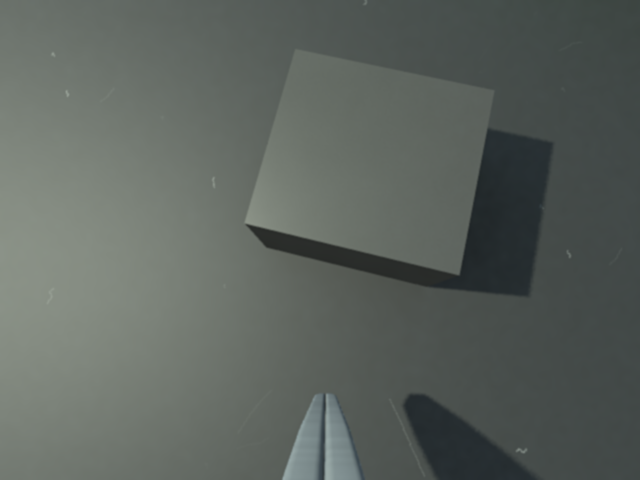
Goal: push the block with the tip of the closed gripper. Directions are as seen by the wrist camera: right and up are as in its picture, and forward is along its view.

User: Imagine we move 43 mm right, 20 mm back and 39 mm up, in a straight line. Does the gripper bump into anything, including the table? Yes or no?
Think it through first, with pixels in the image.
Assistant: Path of the gripper's tip: (325, 398) to (492, 275)
Height above the table: 41 mm to 67 mm
Nothing is in the way.
Answer: No
